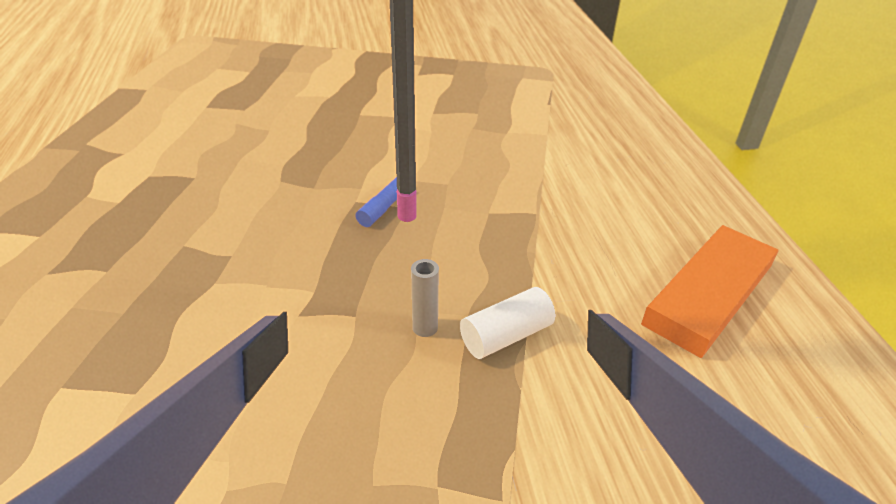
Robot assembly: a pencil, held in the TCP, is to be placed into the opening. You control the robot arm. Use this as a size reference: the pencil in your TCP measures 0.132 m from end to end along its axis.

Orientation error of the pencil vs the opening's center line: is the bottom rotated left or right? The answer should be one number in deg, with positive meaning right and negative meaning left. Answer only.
0
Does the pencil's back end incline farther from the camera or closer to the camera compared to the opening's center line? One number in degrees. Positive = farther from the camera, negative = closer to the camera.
0
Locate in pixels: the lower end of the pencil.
(407, 218)
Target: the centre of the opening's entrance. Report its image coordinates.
(425, 268)
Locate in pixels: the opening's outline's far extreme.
(424, 262)
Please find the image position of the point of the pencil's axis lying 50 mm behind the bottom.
(403, 94)
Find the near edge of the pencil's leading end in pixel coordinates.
(407, 222)
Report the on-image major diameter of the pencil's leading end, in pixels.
14 px
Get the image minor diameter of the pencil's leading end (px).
8 px
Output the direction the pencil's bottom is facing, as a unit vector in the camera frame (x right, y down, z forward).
[-0.02, 0.76, 0.65]
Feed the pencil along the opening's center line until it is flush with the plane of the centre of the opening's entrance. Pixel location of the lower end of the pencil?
(408, 269)
